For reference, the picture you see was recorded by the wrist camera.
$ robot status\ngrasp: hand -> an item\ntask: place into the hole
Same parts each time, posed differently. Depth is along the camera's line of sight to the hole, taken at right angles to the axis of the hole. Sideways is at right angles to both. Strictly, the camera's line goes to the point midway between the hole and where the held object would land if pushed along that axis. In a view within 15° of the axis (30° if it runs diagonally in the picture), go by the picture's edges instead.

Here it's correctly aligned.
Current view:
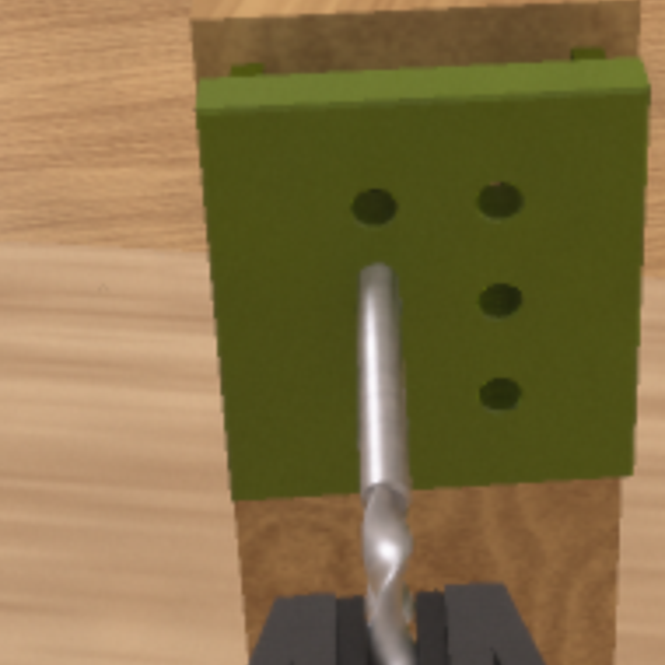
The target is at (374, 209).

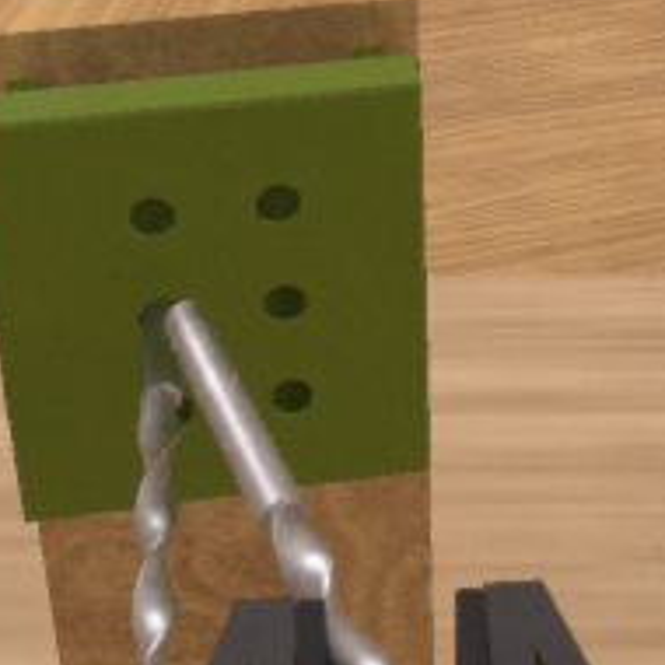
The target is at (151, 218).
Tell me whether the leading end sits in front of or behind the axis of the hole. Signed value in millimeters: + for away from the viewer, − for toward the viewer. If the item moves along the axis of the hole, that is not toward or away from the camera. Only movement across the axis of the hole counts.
+0.2

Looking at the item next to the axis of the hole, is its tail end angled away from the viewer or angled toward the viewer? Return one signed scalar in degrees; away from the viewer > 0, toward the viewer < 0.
-3

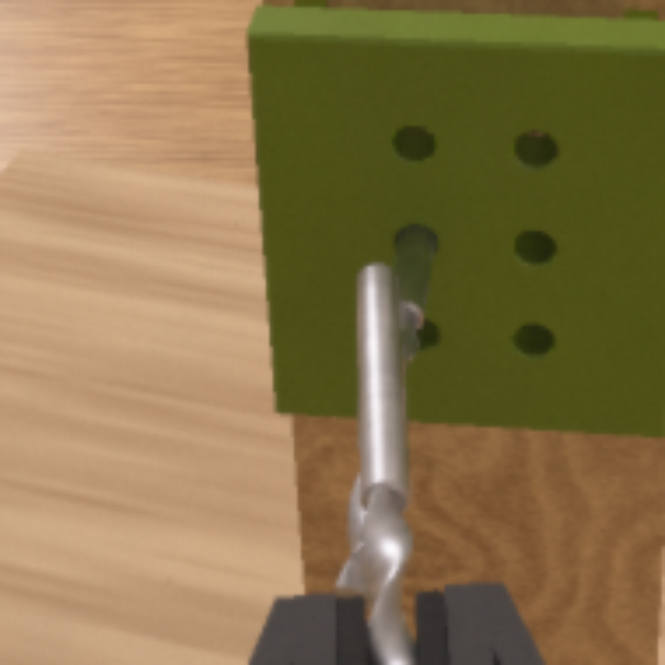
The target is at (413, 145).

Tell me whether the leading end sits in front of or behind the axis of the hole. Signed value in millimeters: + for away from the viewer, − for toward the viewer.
+2.3

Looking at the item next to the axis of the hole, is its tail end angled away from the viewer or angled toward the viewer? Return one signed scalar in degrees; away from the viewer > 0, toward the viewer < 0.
-2

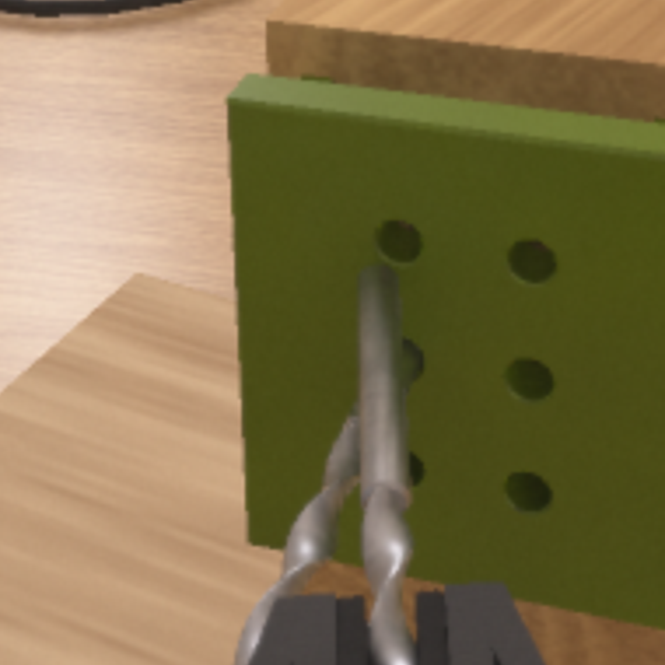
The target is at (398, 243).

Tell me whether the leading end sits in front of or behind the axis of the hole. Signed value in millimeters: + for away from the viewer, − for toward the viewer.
+3.5

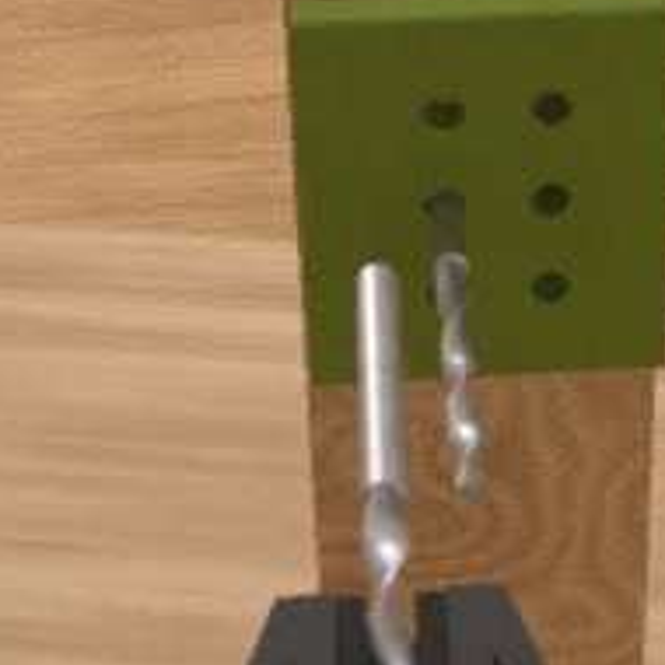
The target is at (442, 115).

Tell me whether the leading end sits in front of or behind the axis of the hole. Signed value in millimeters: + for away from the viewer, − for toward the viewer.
-3.4

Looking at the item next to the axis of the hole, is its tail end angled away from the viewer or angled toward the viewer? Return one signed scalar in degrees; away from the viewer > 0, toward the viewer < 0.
+2

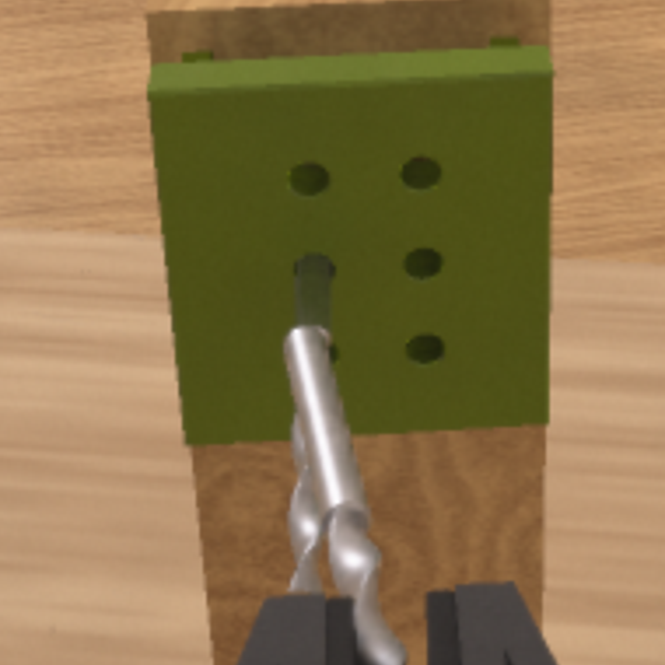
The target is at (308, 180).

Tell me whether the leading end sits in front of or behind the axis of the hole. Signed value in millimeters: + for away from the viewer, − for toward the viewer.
-1.8

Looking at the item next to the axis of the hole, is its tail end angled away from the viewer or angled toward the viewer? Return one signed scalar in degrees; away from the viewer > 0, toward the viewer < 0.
-11
